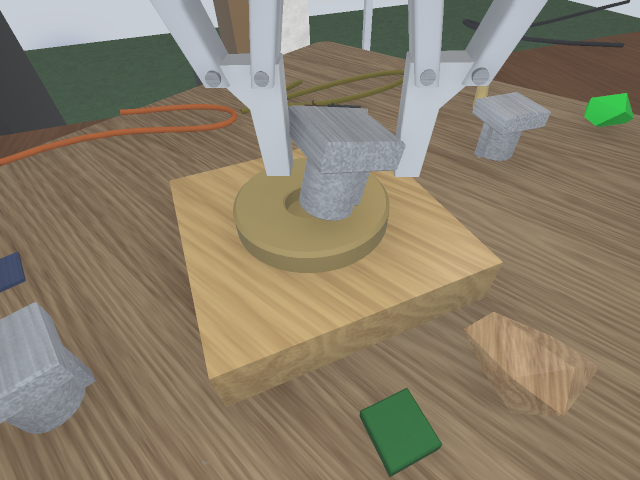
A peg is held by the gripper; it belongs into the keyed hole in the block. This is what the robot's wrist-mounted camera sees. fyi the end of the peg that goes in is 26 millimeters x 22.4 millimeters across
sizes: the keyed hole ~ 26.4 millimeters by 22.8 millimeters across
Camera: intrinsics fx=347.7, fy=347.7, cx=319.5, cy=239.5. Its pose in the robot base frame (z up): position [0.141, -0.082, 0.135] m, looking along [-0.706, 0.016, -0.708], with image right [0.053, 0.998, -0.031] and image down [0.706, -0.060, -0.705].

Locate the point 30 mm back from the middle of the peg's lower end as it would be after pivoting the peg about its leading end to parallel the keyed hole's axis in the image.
[323, 139]
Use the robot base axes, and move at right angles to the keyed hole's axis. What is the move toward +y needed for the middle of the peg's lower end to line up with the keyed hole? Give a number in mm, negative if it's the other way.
-6
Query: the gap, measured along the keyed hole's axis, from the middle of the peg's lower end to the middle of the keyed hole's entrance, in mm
7 mm
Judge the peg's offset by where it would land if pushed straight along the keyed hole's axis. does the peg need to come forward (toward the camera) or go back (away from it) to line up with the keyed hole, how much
back, 13 mm
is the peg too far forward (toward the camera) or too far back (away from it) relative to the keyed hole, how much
too far forward, 13 mm
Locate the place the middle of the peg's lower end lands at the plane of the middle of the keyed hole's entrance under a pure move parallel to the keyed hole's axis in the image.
[325, 218]
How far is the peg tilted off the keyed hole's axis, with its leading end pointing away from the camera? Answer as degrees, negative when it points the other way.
-6
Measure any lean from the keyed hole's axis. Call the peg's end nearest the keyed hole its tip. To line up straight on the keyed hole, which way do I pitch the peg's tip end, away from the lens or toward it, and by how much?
Away from the lens, 6°
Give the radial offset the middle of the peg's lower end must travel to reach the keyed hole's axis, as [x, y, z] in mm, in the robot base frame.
[-13.0, -6.5, 0.0]
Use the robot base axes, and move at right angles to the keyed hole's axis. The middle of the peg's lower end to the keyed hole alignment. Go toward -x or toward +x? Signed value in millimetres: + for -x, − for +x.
13
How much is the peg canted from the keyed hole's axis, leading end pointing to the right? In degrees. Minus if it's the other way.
-13
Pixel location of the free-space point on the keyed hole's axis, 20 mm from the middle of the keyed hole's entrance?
[307, 161]
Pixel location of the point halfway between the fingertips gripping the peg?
[342, 168]
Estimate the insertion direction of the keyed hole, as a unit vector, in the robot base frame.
[0.00, 0.00, -1.00]
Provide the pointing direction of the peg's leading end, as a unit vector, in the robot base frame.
[0.09, -0.23, -0.97]
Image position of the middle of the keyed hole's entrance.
[309, 199]
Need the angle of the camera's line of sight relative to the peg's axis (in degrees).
58 deg
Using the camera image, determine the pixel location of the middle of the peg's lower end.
[325, 205]
